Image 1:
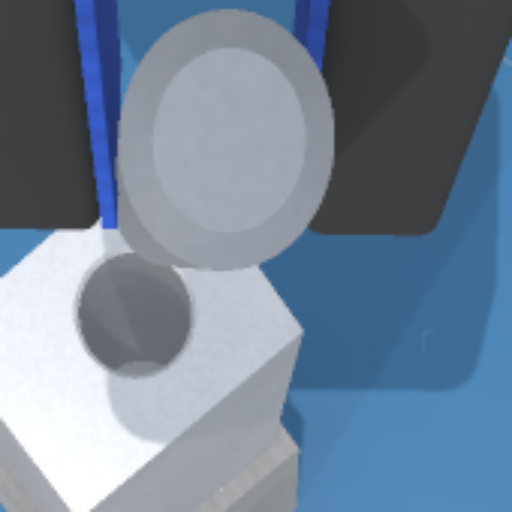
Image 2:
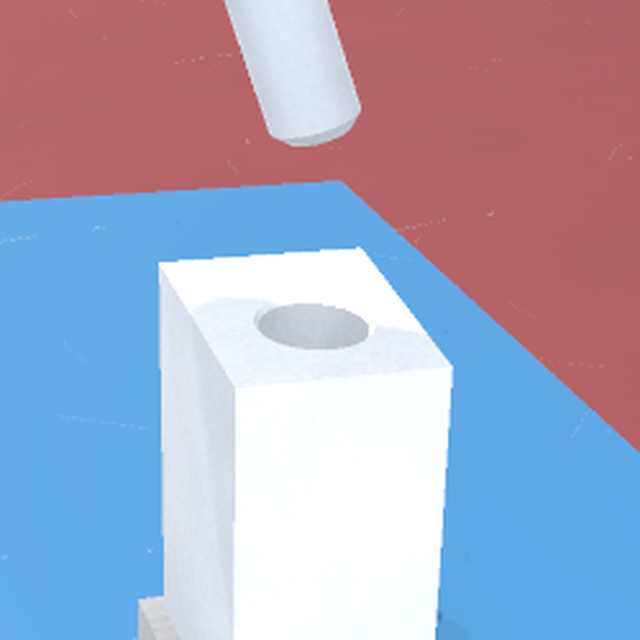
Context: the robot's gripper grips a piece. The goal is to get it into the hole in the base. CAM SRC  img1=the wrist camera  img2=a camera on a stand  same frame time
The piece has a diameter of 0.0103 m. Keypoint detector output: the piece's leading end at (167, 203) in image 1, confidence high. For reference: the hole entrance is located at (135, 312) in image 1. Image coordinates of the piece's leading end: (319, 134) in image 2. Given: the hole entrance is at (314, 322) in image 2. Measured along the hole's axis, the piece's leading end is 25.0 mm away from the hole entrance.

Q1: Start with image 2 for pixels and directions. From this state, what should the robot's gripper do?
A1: Swing the piece's tail end 19° right and 5° toward the camera, pivoting on its tip. Move the piece 4.0 mm away from the camera. Then guide it straight in.
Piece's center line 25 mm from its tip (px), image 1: (179, 192)
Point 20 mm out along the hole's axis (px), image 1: (129, 241)
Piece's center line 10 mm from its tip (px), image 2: (291, 46)
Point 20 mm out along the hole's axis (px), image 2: (318, 162)
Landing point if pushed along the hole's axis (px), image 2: (314, 338)
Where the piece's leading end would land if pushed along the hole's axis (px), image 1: (168, 298)
